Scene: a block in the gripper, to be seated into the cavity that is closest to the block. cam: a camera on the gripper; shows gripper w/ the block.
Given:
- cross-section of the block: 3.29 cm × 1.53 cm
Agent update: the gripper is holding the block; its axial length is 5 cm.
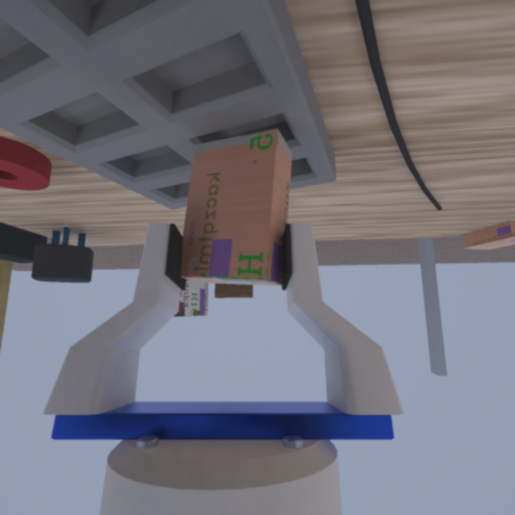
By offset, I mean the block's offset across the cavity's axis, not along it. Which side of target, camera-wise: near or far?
Near.
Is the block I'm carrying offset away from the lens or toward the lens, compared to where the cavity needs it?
It's offset toward the lens.
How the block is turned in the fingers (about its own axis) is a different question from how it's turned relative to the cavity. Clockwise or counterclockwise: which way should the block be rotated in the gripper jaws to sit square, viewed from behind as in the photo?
Clockwise
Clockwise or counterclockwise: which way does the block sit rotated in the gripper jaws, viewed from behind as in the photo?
Counterclockwise
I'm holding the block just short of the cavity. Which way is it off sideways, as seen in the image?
Left.
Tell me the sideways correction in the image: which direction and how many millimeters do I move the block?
Right, 0.8 mm
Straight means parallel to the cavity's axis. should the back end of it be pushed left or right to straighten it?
right
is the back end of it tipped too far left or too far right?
left
